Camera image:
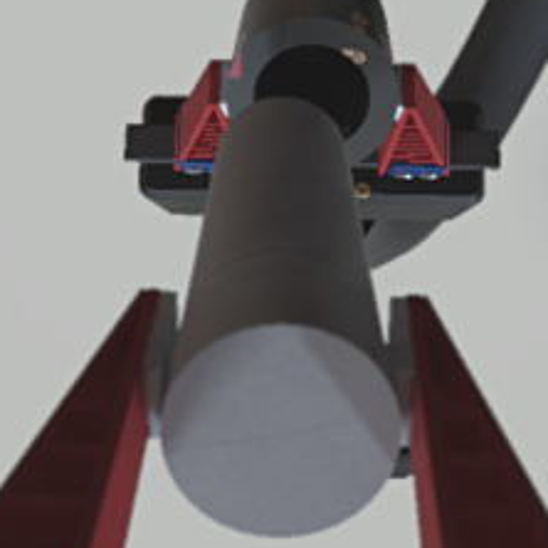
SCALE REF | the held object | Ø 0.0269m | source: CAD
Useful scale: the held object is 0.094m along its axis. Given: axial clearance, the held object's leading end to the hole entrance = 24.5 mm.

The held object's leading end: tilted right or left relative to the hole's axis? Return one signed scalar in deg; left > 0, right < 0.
2
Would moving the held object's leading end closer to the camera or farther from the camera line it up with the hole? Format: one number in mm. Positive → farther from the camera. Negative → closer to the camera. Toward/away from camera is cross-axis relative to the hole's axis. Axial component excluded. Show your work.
Leading end at x=281, y=159, hole at x=311, y=98
Gap along the axis ≈ 24.5 mm
Pushed straight in, it lands at x=286, y=107
Its miss has a component of 10.2 px farther from the camera
Scale that way ≈ 3.91 px/mm
Offset = 10.2 / 3.91 = 2.6 mm
=> -2.6
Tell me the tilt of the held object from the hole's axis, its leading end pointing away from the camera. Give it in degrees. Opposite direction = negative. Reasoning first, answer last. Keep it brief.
If it were straight, the held object would be seen about 29° from end-on
It's seen about 19° from end-on
Its rear end leans 29 - 19 = 10° closer to the camera, so its leading end points farther from the camera
=> 10
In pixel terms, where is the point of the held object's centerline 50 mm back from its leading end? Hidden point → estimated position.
x=281, y=263
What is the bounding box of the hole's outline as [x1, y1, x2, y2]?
[253, 44, 370, 150]
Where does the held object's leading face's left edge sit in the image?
x=217, y=156
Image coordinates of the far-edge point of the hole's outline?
x=308, y=150
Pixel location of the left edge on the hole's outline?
x=252, y=95
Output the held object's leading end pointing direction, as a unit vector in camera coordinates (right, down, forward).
[-0.02, -0.24, 0.97]
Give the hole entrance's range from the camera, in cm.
21.9 cm
